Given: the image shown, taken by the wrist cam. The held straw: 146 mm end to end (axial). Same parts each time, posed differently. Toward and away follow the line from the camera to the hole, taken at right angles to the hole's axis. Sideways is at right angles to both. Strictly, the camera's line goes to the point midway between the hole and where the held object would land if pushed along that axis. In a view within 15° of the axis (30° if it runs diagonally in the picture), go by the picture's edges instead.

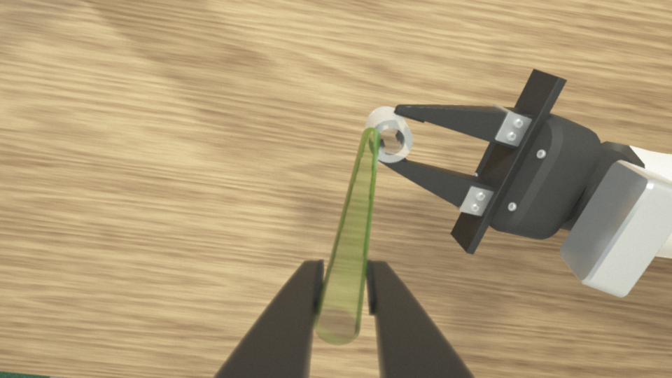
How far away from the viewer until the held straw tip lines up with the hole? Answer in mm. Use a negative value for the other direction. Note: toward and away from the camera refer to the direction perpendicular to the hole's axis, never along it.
+6
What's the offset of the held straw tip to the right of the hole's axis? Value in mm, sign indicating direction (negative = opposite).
-9
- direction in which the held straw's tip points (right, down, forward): [0.12, -0.37, 0.92]

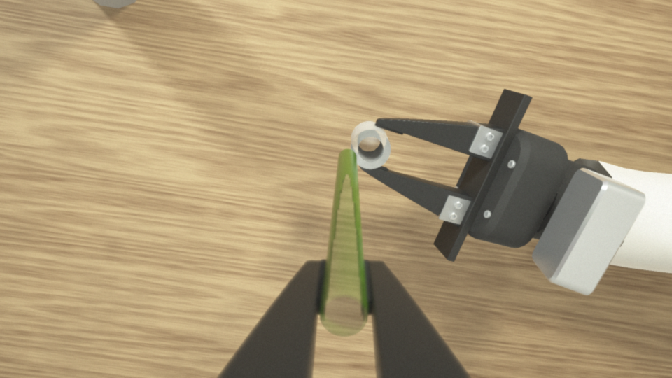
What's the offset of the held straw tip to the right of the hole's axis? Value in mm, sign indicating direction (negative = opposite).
-13
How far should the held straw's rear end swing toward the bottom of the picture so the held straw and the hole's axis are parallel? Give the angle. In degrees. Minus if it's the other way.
0
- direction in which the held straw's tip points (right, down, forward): [0.03, -0.28, 0.96]

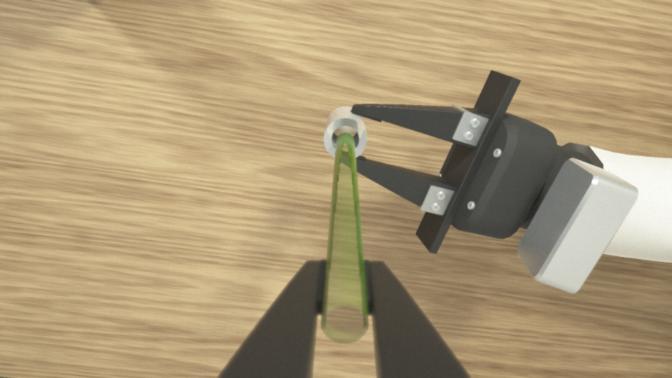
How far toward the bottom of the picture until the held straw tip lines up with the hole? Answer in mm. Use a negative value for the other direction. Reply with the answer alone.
0
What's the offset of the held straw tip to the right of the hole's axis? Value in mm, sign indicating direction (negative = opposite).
0
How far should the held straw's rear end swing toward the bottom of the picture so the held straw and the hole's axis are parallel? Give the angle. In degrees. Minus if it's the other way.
0
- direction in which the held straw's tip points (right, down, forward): [0.02, -0.35, 0.94]

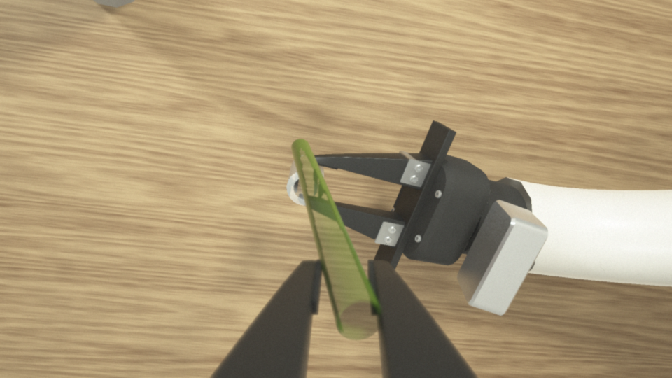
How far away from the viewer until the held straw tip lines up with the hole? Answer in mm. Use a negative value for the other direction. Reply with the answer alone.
+32
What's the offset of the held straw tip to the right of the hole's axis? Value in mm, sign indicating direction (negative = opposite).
-5
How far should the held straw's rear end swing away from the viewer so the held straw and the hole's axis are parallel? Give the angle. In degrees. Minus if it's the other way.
+2
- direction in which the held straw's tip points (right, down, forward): [-0.16, -0.32, 0.93]

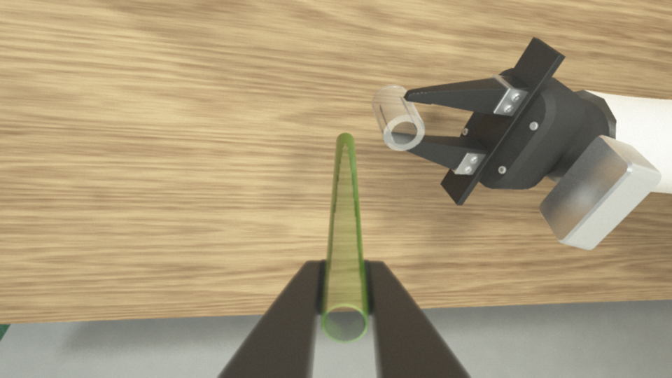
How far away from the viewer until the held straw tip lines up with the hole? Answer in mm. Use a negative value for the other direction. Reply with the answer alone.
+12
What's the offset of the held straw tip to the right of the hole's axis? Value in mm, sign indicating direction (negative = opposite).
-30
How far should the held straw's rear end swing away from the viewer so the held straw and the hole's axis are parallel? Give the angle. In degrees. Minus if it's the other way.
+21
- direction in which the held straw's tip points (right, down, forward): [0.02, -0.35, 0.94]

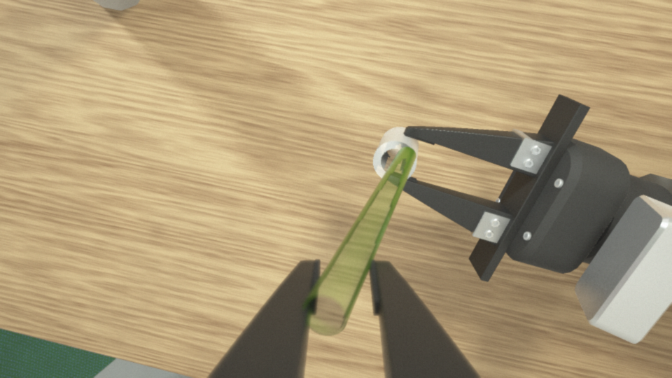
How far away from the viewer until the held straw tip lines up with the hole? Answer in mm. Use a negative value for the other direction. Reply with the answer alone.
+6
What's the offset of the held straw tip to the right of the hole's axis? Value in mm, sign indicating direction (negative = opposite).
+5
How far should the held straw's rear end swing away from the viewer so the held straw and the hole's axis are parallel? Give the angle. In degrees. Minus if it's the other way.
+2
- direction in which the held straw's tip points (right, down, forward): [0.26, -0.29, 0.92]

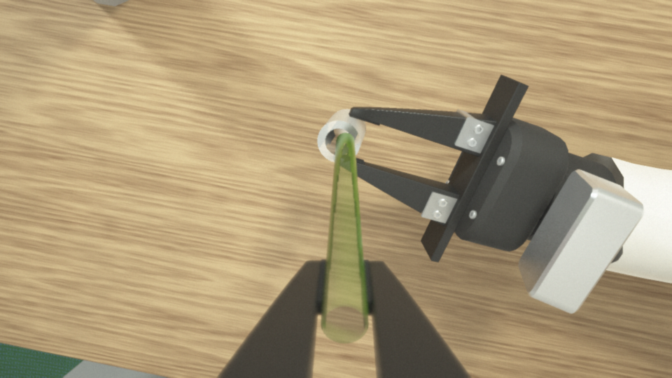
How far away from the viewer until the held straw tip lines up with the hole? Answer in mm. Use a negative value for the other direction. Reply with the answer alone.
+3
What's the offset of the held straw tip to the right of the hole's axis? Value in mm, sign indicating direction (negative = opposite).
+3
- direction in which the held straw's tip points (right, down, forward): [0.02, -0.35, 0.94]

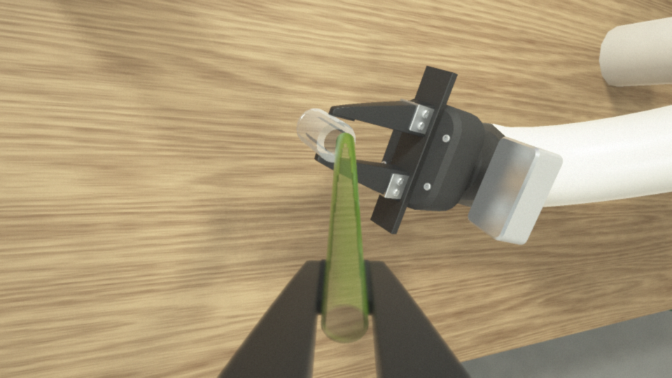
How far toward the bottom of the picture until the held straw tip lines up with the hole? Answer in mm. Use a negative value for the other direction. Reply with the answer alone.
+3
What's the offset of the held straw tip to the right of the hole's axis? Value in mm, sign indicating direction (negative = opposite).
0
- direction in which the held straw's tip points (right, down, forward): [0.02, -0.35, 0.94]
